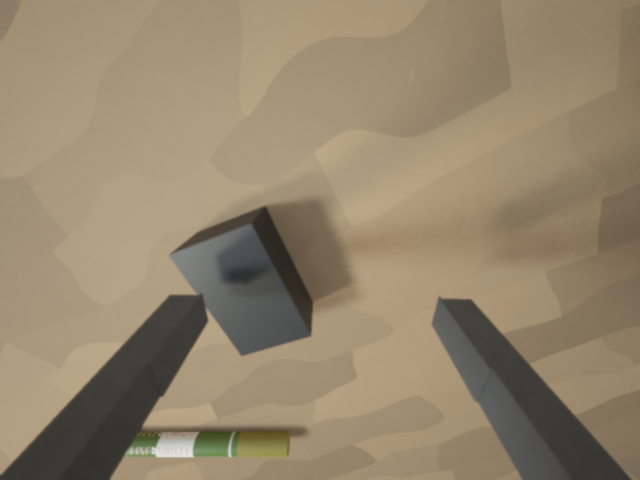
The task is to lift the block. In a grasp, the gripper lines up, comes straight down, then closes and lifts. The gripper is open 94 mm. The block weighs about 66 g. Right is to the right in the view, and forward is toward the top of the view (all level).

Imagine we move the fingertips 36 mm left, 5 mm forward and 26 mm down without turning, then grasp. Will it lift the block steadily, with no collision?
Yes
